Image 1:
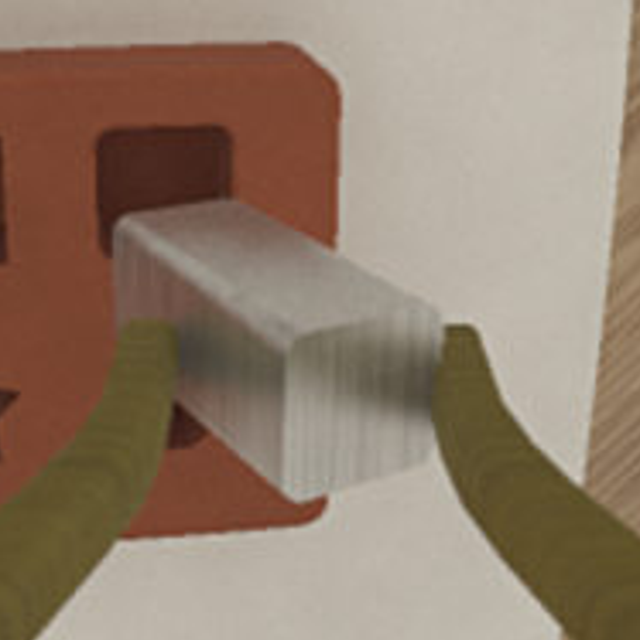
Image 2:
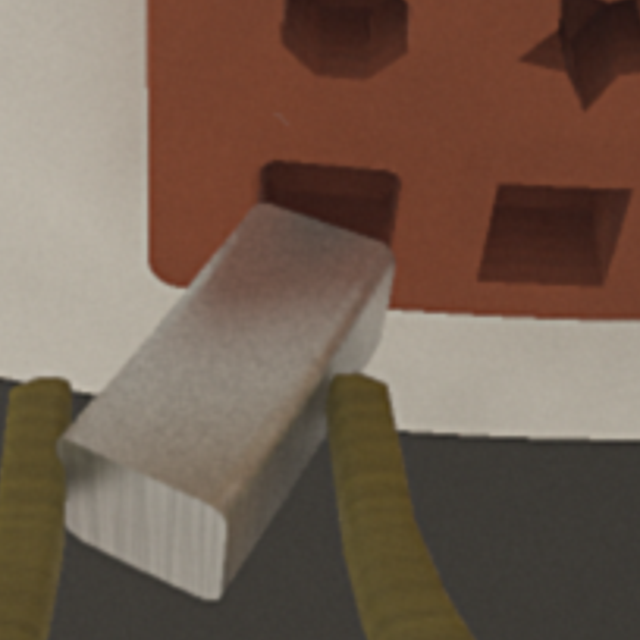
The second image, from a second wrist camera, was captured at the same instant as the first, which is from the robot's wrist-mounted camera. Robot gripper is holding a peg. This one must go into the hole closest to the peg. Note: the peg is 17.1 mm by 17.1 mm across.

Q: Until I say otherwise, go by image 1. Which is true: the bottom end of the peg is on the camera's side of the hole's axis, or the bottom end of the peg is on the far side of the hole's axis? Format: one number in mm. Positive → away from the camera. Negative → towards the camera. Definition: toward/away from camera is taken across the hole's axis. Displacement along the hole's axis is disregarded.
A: +5.0

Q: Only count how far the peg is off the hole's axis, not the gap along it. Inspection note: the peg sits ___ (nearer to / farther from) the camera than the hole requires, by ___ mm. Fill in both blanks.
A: Farther from, 5.0 mm

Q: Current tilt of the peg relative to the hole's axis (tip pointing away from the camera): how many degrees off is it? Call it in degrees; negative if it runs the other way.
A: -6
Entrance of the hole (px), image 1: (165, 194)
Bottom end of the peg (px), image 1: (181, 276)
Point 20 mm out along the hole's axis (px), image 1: (184, 247)
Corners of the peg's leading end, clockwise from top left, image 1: (111, 217), (247, 195), (246, 330), (116, 358)
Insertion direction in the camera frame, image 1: [-0.20, -0.30, 0.93]
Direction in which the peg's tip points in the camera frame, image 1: [-0.52, -0.26, 0.82]
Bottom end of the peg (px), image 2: (316, 278)
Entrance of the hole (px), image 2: (325, 222)
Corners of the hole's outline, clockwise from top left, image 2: (259, 162), (403, 175), (387, 276), (252, 263)
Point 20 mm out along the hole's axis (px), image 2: (311, 339)
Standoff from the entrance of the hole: 15.3 mm
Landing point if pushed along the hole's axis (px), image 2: (327, 190)
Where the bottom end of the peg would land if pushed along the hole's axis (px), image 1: (167, 233)
